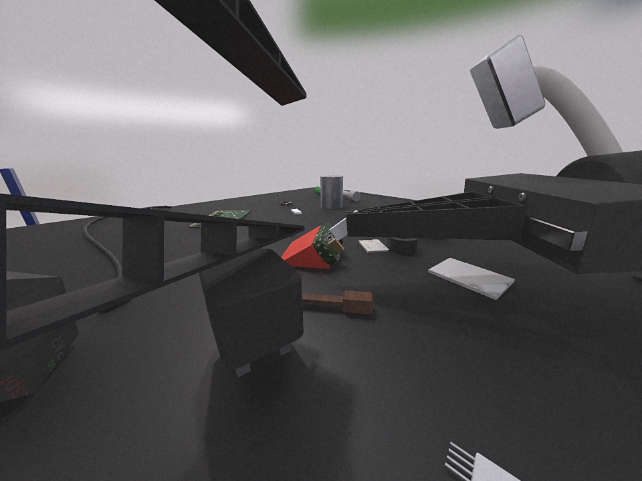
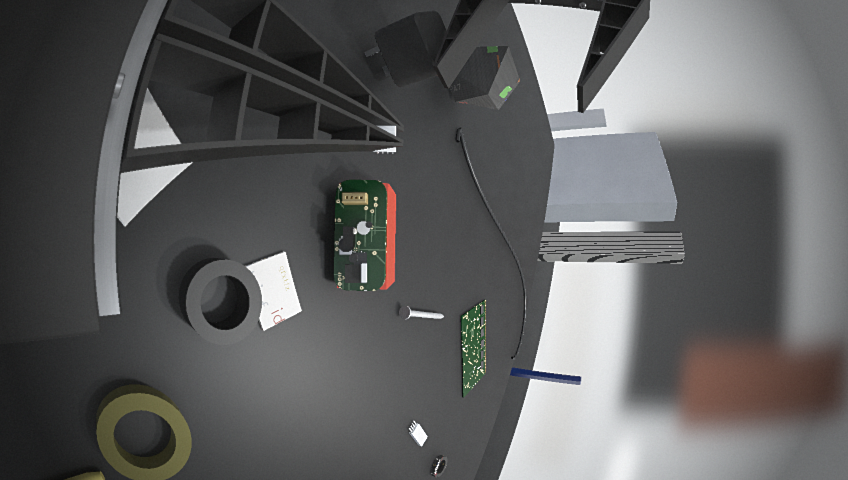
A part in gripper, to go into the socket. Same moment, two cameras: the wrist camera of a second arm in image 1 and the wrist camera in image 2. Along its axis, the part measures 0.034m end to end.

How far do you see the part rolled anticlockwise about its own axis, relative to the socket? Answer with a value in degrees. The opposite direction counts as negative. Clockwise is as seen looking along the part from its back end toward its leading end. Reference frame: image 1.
0.0
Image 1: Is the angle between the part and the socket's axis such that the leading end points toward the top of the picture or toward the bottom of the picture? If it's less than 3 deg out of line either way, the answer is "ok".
ok
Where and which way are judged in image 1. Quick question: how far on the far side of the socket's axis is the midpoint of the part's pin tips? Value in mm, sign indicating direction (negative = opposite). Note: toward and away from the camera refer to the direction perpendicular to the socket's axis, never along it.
-27
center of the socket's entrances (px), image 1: (339, 243)
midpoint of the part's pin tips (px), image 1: (326, 240)
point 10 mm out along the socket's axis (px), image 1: (348, 237)
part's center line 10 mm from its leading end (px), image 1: (336, 233)
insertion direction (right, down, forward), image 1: [-0.78, 0.54, 0.33]
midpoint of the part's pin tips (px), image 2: (385, 152)
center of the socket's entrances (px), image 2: (353, 197)
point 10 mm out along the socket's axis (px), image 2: (350, 194)
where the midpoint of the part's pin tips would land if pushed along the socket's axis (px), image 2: (385, 153)
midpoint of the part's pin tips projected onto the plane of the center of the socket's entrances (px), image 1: (326, 240)
